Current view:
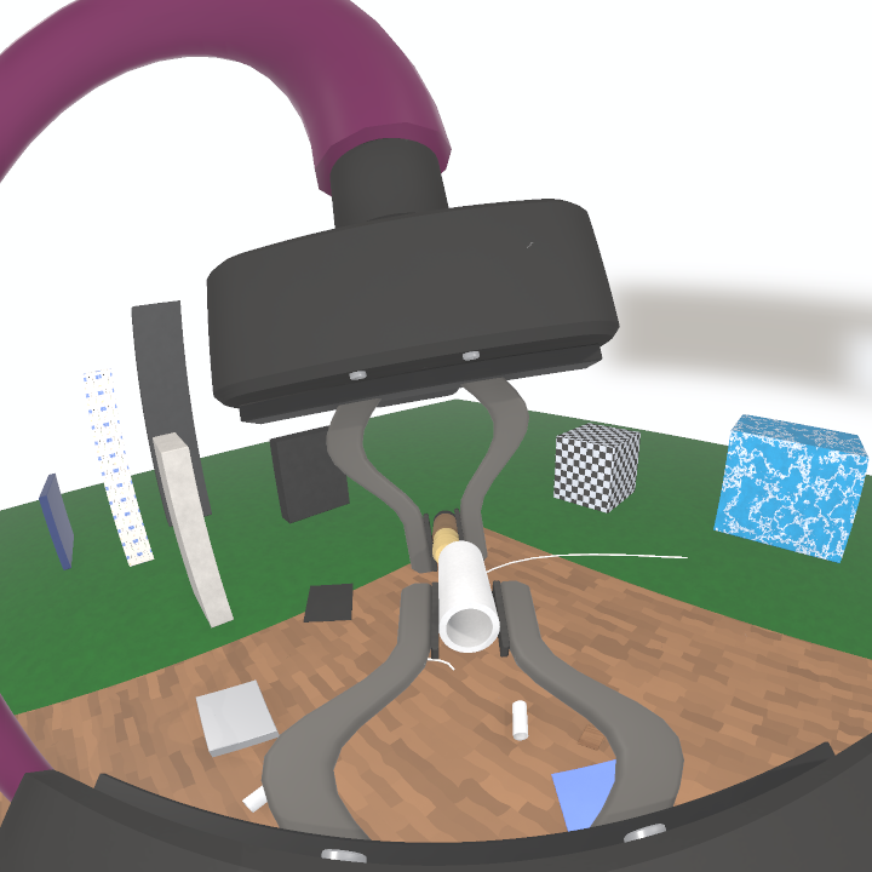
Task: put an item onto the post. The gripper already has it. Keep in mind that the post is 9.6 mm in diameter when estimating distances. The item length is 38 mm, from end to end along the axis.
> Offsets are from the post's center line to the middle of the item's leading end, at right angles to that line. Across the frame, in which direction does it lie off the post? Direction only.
right
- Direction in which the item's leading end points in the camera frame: [0.00, -0.11, 0.99]

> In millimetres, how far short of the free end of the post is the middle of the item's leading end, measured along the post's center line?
Unclear when looking along the axis: about 5 to 19 mm. A side view would settle it.
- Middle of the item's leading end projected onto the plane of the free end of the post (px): (459, 555)

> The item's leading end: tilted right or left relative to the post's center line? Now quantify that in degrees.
1° left
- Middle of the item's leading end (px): (460, 561)
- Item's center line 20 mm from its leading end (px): (464, 591)
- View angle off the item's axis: 23°
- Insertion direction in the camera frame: [0.01, 0.04, 1.00]
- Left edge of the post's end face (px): (435, 555)
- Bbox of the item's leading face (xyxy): [438, 540, 482, 580]
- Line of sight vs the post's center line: 14°

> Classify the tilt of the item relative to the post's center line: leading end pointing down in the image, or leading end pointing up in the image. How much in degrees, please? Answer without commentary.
9° up

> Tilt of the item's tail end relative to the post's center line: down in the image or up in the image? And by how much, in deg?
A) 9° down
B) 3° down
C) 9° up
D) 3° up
A
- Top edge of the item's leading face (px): (461, 540)
